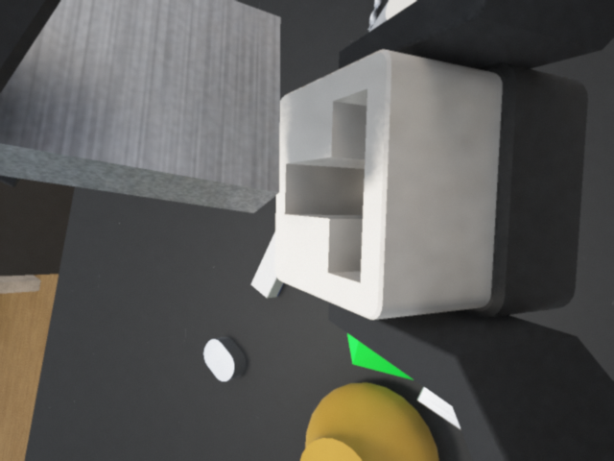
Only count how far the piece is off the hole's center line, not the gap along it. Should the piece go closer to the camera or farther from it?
Closer
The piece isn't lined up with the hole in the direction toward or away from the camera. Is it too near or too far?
Too far
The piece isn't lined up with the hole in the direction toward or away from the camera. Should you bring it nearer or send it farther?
Nearer
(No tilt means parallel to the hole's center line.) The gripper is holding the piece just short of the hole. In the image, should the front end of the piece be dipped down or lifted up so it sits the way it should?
up
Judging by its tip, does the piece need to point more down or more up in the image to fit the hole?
up
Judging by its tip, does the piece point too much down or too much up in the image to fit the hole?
down
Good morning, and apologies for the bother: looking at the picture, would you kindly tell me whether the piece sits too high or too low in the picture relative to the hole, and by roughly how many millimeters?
Too high, by 6 mm
